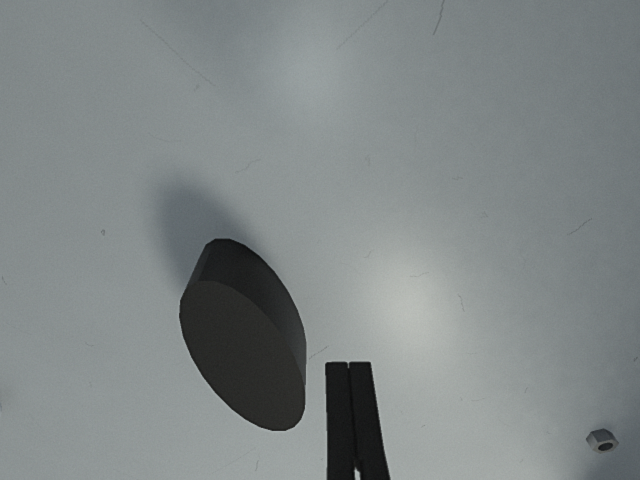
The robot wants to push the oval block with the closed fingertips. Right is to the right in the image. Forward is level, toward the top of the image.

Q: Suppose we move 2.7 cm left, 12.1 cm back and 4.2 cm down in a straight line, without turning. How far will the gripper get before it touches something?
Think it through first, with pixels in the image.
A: Path of the gripper's tip: (347, 368) to (291, 450)
Height above the table: 7.6 cm to 3.4 cm
Nothing is in the way.
Answer: All the way
